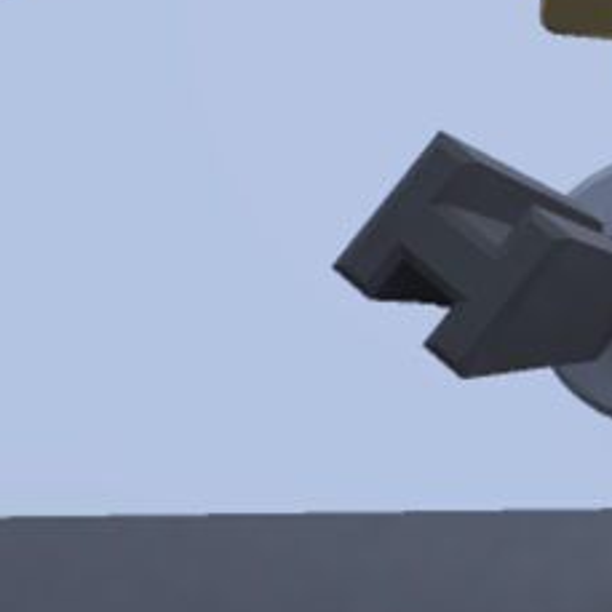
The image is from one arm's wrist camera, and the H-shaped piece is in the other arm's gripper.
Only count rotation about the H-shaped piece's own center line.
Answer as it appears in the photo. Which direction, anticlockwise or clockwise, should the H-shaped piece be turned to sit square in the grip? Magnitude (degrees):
anticlockwise, 31.4°
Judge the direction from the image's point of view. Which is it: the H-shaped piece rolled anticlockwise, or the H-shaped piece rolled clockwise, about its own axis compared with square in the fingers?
clockwise
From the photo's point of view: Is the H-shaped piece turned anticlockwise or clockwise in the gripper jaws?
clockwise
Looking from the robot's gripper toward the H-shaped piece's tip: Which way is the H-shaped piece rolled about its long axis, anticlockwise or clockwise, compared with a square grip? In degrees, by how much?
anticlockwise, 31.4°
